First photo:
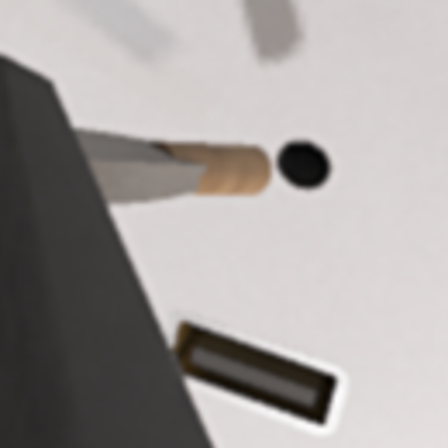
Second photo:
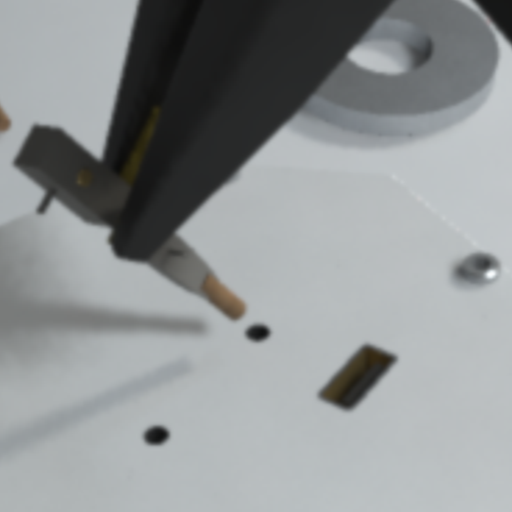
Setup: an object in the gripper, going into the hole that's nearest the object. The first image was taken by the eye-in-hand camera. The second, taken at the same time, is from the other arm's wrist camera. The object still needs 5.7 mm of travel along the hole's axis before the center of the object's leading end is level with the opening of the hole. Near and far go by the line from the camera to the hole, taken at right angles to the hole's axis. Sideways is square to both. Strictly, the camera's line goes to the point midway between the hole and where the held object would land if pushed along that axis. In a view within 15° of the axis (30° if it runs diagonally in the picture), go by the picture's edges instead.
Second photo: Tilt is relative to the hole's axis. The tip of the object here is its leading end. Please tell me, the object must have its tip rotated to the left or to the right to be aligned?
To the left.
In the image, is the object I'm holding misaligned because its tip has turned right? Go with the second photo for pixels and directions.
Yes
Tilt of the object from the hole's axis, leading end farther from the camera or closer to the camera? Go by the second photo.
Farther
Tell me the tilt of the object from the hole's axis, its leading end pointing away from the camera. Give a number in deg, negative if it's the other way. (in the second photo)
10
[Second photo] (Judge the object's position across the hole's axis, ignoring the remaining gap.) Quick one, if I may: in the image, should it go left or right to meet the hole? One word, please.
right
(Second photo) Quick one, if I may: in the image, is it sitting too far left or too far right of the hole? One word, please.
left
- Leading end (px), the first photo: [252, 170]
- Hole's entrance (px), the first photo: [303, 164]
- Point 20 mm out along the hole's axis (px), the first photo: [215, 306]
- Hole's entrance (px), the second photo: [257, 332]
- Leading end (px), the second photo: [237, 311]
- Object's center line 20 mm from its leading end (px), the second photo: [160, 248]
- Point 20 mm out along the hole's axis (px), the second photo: [248, 236]
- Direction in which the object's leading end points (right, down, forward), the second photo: [0.63, 0.48, 0.61]
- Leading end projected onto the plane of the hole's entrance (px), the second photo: [240, 337]
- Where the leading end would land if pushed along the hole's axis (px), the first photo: [276, 134]
